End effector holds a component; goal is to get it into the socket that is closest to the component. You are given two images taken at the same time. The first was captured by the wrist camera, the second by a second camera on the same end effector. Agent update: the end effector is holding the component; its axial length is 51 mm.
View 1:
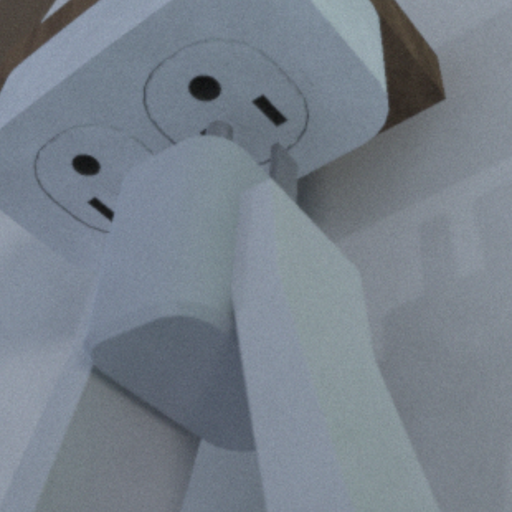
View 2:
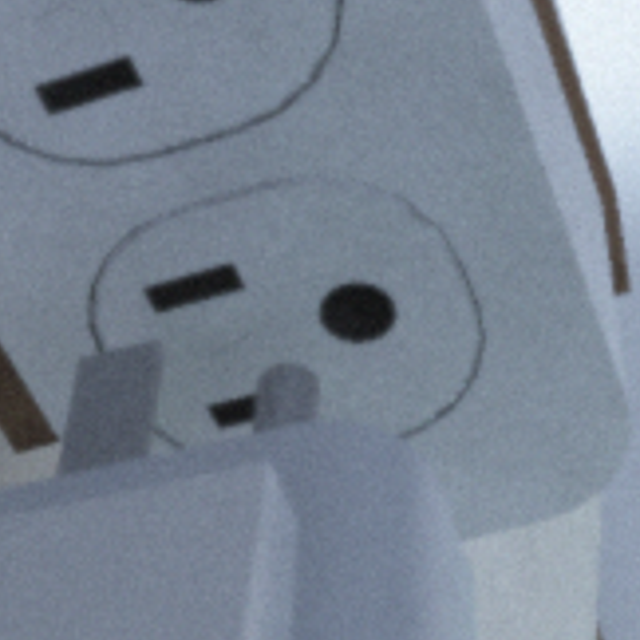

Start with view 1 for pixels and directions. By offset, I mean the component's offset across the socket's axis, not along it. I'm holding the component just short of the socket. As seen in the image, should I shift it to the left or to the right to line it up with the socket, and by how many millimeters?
To the left, 4 mm

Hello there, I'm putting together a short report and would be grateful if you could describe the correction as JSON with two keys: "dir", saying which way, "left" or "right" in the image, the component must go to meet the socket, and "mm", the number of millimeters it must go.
{"dir": "left", "mm": 4}

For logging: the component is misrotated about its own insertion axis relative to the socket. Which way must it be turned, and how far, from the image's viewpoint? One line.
counterclockwise 3 degrees

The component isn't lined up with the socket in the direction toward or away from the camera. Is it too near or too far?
Too far

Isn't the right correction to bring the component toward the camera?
Yes
